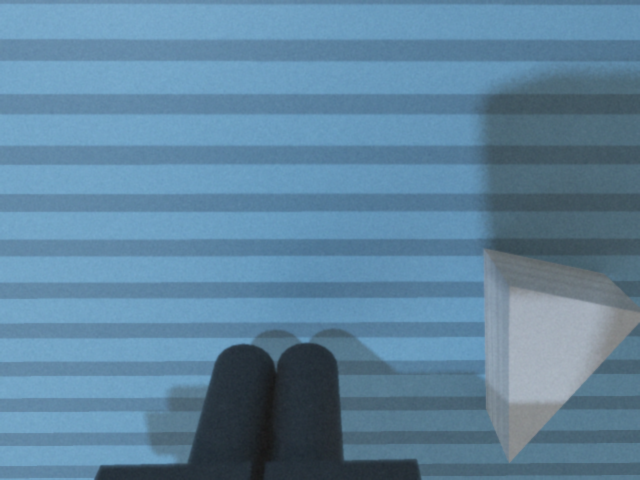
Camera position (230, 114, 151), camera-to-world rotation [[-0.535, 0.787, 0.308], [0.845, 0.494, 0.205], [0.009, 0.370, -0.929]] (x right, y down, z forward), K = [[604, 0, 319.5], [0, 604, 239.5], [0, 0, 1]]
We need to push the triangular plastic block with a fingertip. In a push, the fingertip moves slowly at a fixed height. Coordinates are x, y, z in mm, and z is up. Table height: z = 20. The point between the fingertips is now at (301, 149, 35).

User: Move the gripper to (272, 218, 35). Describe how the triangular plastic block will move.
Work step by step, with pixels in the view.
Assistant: The push goes from (276, 372) to (591, 415).
In the view, it goes mostly right.
The center of mass is at (537, 334). Projected to the push's height, it's at (545, 346).
The push's line passes below the center of mass.
Pushing right, below the center of mass, turns it counterclockwise.
Answer: It slides, and turns counterclockwise by about 60° (seen from above).

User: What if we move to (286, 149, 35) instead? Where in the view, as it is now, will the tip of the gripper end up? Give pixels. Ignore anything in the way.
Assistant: (312, 322)

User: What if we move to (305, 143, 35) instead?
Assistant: (246, 373)

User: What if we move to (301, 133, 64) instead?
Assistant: (187, 424)

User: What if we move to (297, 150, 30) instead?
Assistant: (289, 349)

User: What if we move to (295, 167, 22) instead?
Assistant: (352, 358)
